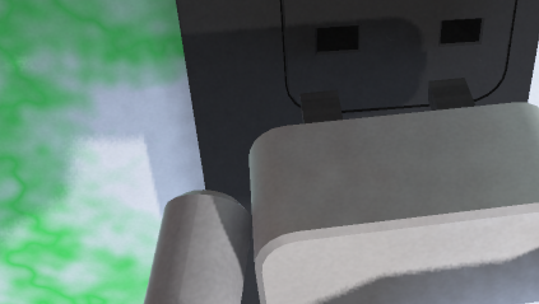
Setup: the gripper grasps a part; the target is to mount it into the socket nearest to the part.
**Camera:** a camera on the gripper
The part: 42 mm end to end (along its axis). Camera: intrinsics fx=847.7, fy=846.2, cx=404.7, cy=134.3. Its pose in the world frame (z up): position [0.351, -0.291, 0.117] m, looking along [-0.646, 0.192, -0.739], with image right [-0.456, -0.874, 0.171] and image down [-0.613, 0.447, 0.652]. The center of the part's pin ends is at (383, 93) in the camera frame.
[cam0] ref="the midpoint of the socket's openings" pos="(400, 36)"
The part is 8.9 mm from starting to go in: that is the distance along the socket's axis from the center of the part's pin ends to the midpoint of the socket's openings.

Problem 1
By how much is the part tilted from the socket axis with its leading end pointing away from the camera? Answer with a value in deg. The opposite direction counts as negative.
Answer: +2
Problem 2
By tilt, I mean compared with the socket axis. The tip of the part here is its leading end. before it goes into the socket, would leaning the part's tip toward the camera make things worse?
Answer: no
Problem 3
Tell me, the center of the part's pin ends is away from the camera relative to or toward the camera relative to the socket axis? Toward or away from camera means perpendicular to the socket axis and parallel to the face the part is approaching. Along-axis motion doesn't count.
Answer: away
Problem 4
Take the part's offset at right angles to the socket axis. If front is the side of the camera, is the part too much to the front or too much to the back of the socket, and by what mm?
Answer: Too much to the back, 4 mm.
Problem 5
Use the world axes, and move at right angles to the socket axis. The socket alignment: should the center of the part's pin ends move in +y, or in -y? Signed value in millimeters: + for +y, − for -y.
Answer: -6
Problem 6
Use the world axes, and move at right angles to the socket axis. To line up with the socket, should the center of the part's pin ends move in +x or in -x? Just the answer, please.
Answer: +x
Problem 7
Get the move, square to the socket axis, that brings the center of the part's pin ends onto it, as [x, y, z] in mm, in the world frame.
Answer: [2.5, -6.5, 0.0]
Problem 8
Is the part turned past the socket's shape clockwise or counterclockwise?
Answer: counterclockwise
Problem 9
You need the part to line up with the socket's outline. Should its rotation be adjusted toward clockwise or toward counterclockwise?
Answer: It should be adjusted toward clockwise.
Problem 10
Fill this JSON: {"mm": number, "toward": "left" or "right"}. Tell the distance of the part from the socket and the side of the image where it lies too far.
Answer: {"mm": 6, "toward": "left"}
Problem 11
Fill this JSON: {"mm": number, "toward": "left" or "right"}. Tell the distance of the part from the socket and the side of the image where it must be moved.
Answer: {"mm": 6, "toward": "right"}
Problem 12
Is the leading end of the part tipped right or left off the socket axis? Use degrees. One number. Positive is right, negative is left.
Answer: -1
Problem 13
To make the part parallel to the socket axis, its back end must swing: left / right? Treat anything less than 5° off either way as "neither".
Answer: neither
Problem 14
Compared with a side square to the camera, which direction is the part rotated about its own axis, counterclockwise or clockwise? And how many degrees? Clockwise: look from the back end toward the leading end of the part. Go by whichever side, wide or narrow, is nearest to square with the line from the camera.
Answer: clockwise, 12°
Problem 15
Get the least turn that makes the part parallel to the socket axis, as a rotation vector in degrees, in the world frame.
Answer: [-1, -2, 0]
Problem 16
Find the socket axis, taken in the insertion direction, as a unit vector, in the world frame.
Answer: [0.00, 0.00, -1.00]
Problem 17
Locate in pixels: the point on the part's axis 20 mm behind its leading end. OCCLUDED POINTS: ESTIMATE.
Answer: (403, 168)
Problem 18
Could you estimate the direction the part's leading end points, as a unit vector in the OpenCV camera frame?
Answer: [-0.18, -0.62, 0.76]
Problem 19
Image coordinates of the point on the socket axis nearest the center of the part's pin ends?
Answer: (409, 66)
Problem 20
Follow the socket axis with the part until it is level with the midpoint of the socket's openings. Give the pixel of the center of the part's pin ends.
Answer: (375, 62)
